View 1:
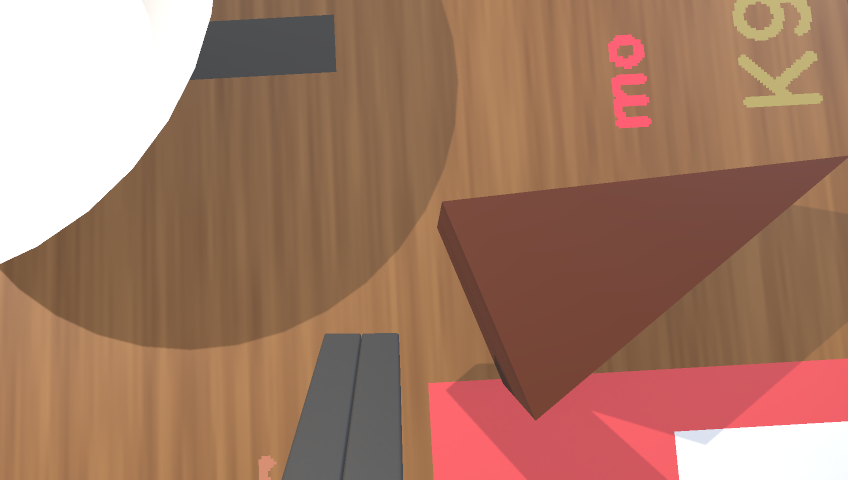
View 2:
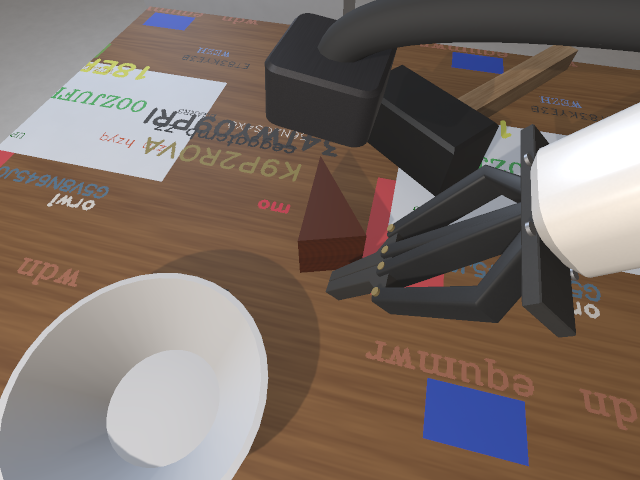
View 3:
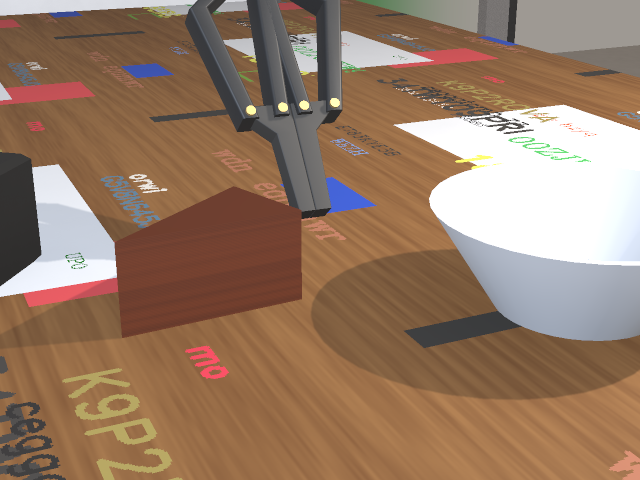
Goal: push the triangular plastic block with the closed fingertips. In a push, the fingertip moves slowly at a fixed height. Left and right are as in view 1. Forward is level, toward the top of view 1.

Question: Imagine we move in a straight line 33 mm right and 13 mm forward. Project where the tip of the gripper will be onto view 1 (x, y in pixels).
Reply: (519, 288)

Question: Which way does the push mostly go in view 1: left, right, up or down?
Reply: right

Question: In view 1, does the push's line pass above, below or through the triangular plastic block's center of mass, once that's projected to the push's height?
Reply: Through it

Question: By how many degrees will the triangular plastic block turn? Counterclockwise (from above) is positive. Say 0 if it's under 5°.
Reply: 0

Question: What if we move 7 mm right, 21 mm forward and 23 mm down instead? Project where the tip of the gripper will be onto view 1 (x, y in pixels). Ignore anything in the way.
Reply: (403, 261)

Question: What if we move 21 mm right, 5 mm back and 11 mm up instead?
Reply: (467, 385)
